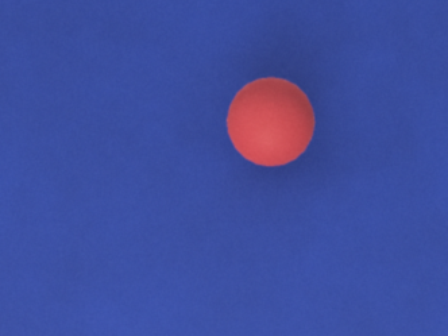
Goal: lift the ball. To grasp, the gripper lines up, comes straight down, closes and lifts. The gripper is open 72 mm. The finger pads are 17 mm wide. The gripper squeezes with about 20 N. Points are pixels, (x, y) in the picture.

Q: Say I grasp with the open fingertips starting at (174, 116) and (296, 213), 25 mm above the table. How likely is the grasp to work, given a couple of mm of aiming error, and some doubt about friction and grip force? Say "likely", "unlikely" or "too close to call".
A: unlikely
